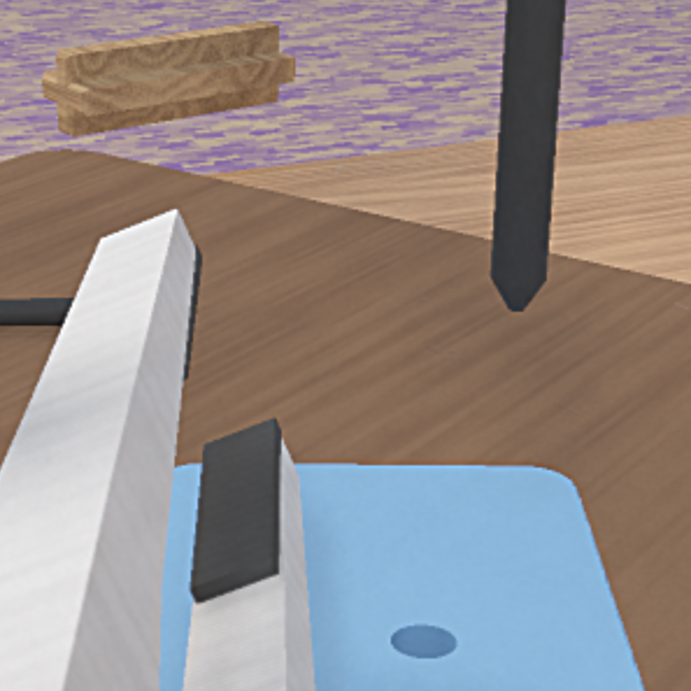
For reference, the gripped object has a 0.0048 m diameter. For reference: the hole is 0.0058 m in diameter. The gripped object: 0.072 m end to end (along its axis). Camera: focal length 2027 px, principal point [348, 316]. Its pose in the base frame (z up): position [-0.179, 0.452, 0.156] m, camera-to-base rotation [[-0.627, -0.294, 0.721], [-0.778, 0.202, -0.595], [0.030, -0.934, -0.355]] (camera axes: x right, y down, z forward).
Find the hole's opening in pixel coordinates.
[424, 641]
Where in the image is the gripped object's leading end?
[516, 309]
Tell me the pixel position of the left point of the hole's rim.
[390, 639]
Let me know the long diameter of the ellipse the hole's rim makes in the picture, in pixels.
67 px
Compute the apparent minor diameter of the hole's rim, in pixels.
34 px
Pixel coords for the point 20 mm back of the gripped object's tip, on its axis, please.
[531, 79]
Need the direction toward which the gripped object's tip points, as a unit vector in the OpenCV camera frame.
[-0.03, 0.93, 0.36]
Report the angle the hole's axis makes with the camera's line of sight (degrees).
60.2°
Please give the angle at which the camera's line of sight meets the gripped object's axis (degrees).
69.1°
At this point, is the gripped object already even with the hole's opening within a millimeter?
no
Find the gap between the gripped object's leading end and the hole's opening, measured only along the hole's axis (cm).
2.87 cm
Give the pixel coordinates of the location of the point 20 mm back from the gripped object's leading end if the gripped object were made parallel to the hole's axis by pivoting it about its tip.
[530, 78]
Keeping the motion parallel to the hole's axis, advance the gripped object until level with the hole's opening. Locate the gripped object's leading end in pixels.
[497, 608]
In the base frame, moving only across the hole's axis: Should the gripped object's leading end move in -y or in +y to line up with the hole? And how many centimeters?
+y, 0.91 cm
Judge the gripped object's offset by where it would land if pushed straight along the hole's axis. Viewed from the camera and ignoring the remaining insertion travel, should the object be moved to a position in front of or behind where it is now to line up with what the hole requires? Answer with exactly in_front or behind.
in_front
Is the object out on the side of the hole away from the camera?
Yes
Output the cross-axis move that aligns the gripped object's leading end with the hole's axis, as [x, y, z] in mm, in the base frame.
[-0.5, 9.1, 0.0]
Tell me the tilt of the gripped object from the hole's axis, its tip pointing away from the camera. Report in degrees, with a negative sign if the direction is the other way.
0.5
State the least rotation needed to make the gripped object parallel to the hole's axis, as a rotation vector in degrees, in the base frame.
[0, 0, 0]
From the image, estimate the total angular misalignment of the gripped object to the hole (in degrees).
0.5°
